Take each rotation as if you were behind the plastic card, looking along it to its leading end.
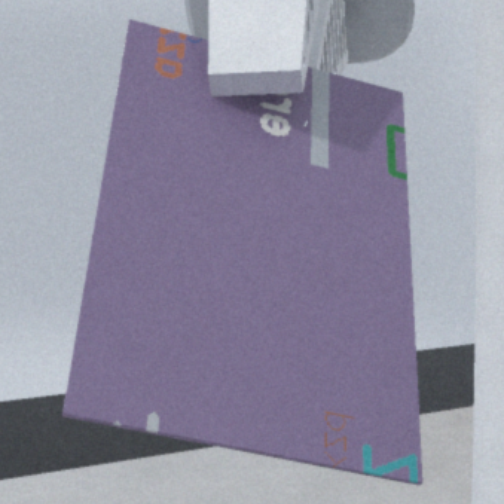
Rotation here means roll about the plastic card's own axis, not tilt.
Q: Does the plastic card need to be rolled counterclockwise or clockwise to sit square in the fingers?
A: Clockwise
